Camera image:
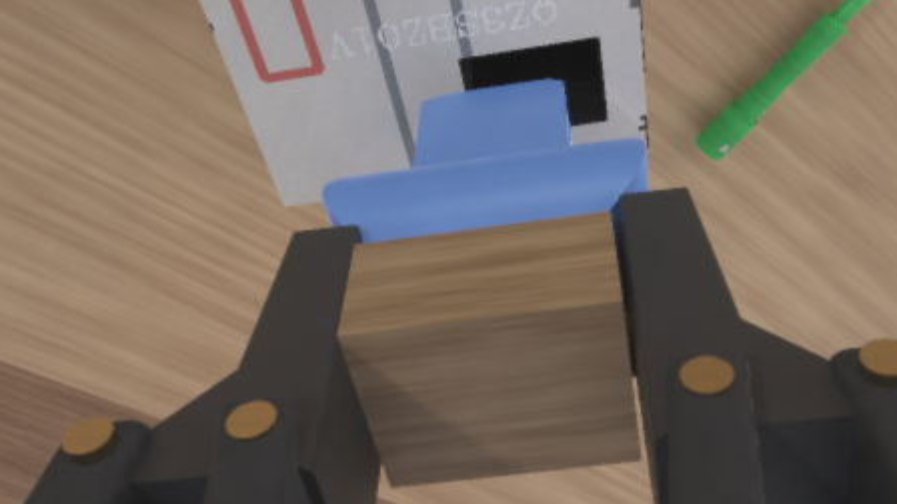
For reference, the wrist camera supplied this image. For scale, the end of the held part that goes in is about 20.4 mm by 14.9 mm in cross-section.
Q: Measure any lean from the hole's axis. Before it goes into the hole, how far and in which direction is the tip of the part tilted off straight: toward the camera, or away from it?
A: 8° away from the camera
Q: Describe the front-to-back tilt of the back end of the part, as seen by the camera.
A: Leaning toward the camera
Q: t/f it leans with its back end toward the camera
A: true
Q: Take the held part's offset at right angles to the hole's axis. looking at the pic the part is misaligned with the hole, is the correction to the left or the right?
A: to the right
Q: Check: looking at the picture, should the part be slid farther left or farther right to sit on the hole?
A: Farther right
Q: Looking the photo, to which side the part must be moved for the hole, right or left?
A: Right
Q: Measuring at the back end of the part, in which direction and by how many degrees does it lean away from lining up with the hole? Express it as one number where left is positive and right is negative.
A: +2°
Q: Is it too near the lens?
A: No
